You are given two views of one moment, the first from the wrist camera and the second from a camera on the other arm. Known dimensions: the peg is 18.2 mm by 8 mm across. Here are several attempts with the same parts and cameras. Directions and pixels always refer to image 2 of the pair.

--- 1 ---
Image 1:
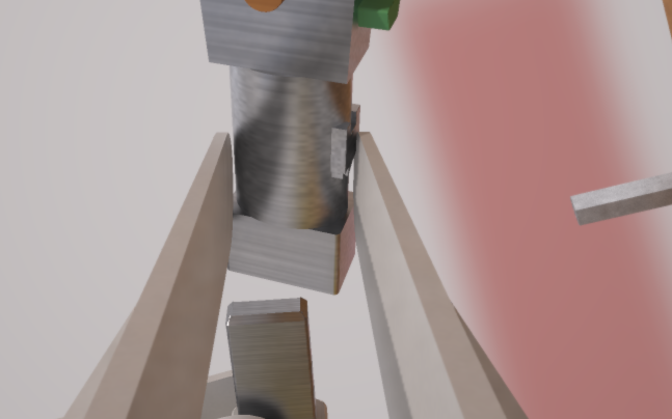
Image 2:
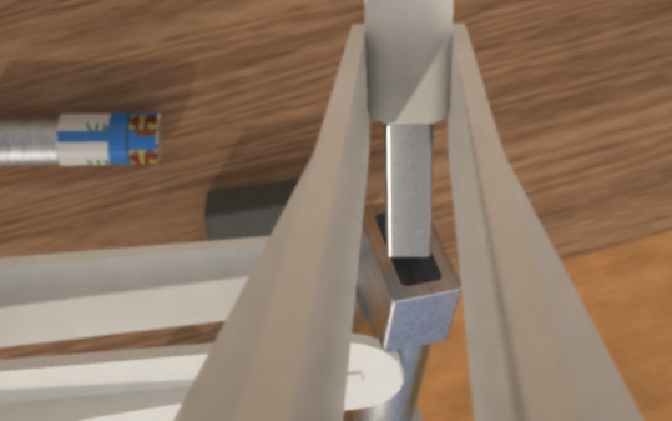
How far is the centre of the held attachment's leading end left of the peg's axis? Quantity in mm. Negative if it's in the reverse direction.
0.2

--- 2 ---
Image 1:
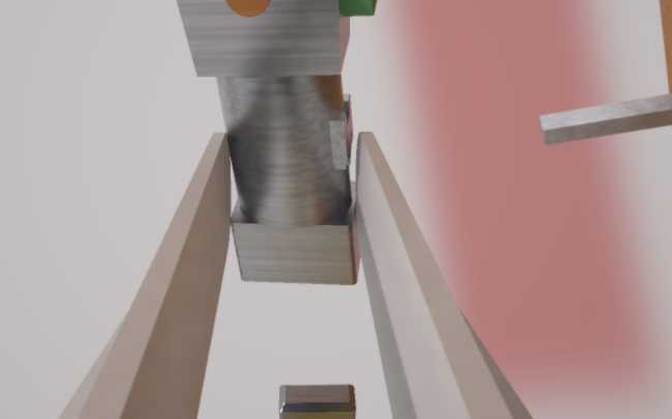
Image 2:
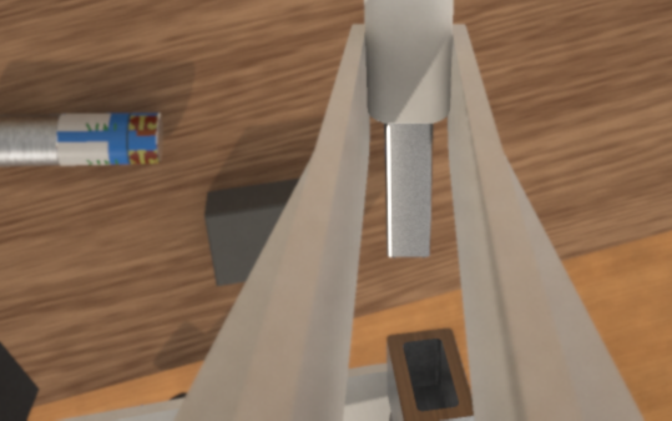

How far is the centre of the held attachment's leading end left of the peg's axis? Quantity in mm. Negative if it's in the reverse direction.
-4.4
